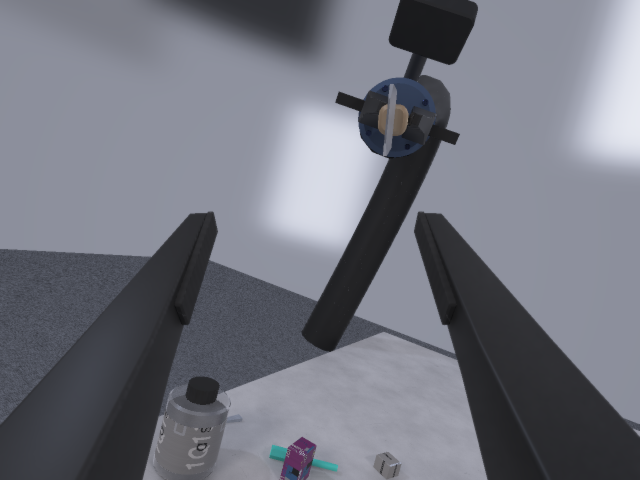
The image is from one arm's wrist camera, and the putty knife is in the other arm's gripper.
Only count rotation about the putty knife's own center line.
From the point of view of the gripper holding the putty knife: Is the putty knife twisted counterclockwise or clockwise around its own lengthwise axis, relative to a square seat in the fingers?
clockwise
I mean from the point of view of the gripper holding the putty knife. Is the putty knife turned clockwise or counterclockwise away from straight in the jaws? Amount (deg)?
clockwise, 16°
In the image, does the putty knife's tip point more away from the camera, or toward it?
toward
